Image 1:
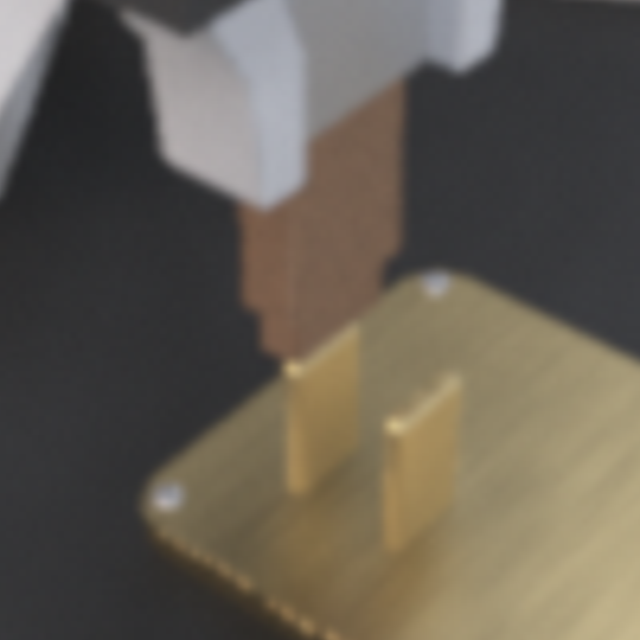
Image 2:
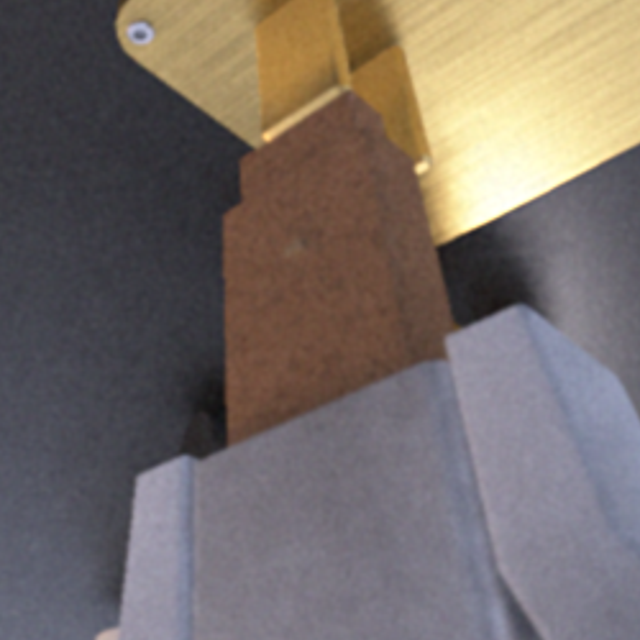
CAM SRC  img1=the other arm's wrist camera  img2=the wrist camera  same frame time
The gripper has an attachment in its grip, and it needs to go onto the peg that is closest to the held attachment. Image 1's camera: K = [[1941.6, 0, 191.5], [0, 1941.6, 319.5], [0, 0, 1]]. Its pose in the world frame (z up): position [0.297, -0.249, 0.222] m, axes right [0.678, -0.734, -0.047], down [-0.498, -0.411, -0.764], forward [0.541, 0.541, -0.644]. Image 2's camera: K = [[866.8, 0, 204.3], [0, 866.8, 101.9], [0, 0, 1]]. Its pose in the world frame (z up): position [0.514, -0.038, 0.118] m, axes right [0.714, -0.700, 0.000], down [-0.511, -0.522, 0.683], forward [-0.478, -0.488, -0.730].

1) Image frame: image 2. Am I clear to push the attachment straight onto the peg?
Yes. It's lined up and straight, so push it straight on.
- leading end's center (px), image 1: (322, 324)
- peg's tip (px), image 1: (322, 341)
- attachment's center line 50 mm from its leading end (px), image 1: (321, 35)
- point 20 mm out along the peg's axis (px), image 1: (322, 235)
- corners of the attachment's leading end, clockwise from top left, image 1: (261, 347), (345, 283), (383, 302), (299, 368)
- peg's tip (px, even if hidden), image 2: (307, 120)
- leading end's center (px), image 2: (309, 137)
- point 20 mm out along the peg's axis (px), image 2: (321, 235)
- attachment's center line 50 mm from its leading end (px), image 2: (356, 519)
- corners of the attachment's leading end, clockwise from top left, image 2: (238, 159), (349, 86), (383, 115), (273, 184)
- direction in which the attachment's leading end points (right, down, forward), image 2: [0.00, -0.68, 0.73]
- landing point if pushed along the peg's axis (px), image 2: (307, 120)
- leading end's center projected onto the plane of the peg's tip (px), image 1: (322, 341)
